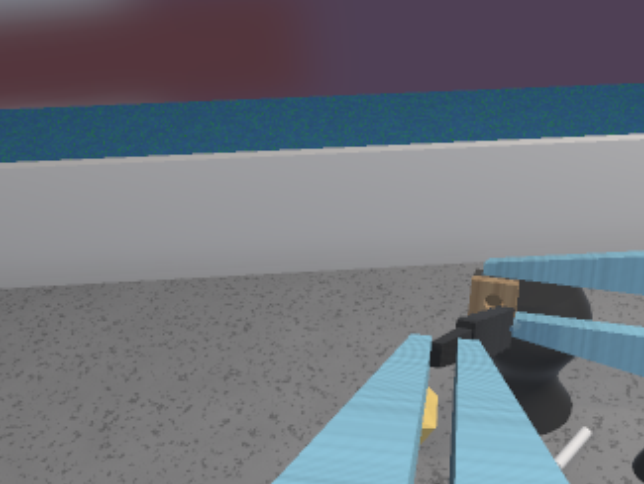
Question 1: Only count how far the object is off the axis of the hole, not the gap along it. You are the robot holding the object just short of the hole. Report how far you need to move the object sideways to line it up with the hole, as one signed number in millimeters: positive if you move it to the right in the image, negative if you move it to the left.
-6.9 mm
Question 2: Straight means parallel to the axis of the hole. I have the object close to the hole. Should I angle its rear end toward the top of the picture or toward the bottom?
Bottom
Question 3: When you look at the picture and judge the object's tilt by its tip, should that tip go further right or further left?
The tip should go further left.
